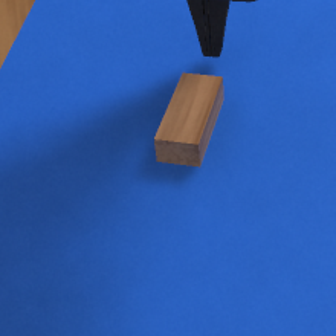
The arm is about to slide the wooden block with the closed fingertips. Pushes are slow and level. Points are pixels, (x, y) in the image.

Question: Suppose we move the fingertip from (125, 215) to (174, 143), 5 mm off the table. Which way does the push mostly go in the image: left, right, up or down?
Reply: up

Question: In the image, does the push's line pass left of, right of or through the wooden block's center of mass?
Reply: Through it

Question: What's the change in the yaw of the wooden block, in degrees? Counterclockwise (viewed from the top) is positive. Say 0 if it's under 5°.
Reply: 0
